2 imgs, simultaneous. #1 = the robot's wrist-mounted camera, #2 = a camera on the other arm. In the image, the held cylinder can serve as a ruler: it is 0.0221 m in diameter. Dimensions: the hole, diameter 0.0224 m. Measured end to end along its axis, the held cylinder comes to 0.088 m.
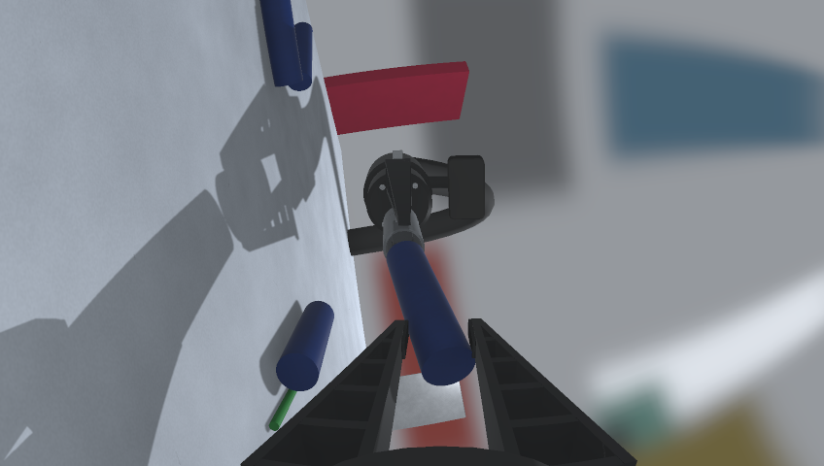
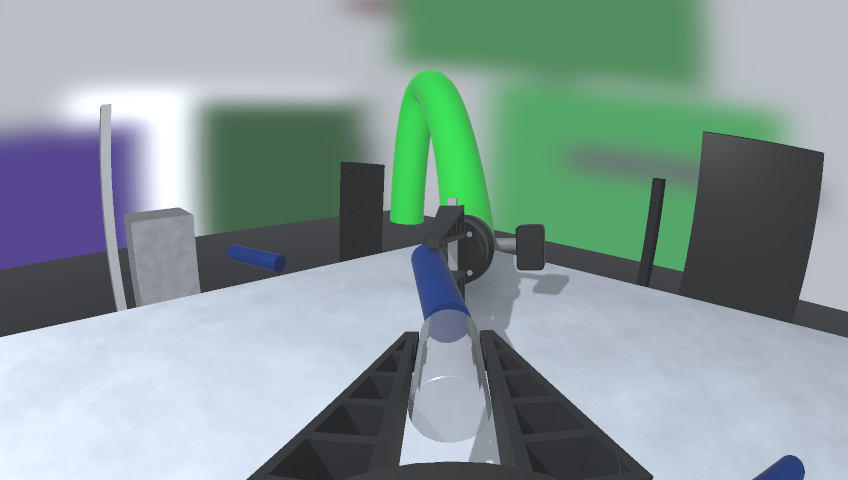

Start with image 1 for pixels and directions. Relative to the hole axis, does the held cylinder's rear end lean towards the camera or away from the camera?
Away
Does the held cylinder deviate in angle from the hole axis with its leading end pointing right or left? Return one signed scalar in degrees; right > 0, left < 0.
-7
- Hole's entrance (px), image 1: (403,248)
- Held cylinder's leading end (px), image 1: (405,257)
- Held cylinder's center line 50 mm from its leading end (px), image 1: (426,310)
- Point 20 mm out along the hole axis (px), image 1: (405,260)
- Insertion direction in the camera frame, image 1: [-0.06, -0.30, 0.95]
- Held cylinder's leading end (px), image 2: (448,323)
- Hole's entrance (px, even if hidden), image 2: (449,336)
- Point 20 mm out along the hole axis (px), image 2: (449,320)
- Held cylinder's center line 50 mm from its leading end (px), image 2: (434,281)
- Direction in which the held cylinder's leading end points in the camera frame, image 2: [0.11, 0.31, -0.95]
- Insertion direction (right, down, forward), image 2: [-0.05, 0.17, -0.98]
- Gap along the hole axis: 15.3 mm
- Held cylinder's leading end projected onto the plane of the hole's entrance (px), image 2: (448,336)
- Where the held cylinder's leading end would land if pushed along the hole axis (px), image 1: (404,248)
